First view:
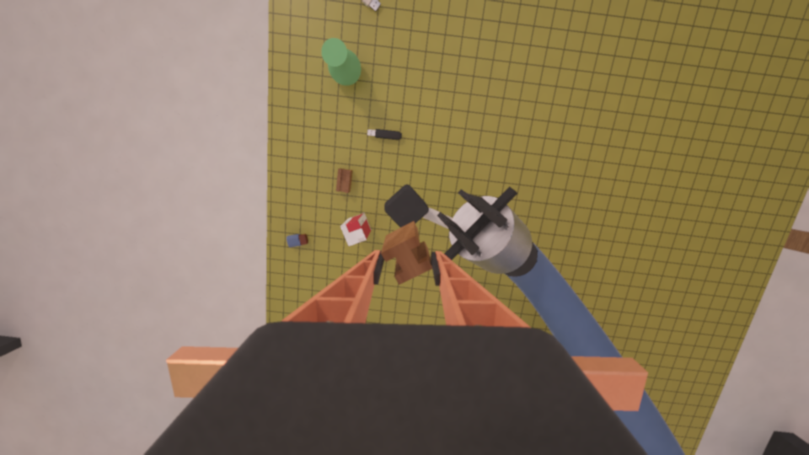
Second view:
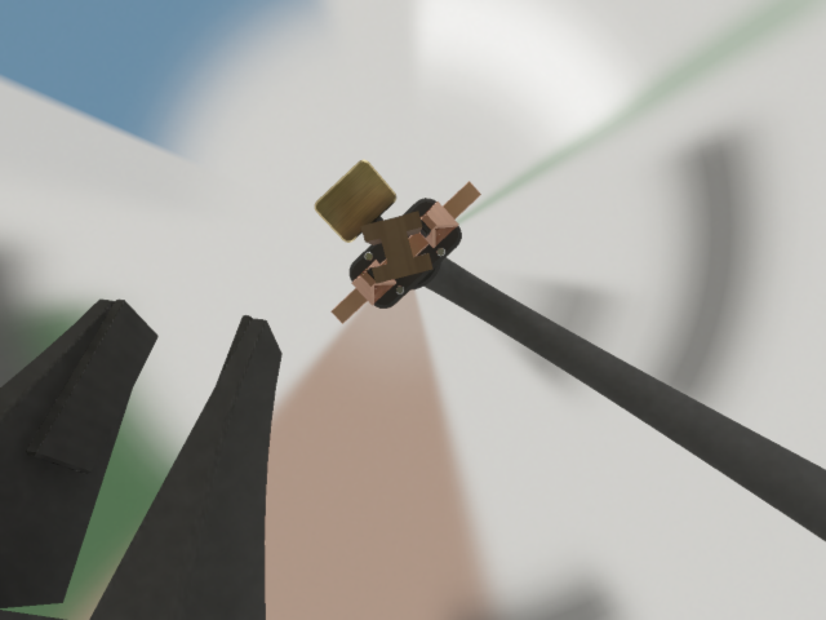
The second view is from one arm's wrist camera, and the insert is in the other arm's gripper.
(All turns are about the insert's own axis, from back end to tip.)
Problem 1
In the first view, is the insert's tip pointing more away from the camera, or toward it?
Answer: away
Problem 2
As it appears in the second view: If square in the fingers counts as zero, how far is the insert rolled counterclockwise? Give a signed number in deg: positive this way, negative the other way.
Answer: -28.4
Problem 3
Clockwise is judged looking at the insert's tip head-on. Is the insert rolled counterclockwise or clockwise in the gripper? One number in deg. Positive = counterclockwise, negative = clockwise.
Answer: -28.4
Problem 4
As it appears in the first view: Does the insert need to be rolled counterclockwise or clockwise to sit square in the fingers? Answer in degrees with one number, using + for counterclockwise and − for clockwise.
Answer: -28.4
